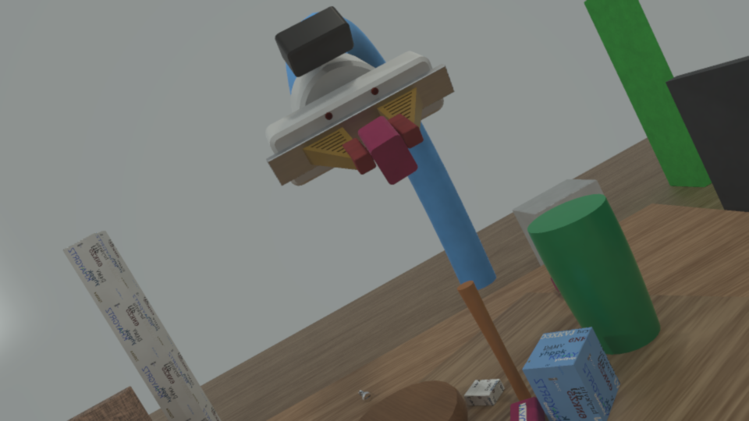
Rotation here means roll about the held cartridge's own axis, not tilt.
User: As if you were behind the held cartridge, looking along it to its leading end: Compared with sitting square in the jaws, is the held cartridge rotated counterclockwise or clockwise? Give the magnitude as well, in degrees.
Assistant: clockwise, 6°
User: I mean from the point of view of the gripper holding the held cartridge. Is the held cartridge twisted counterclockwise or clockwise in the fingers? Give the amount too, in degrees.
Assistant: clockwise, 6°
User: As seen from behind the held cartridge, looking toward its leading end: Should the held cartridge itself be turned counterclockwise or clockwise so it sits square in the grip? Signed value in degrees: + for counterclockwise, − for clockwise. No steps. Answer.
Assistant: +6
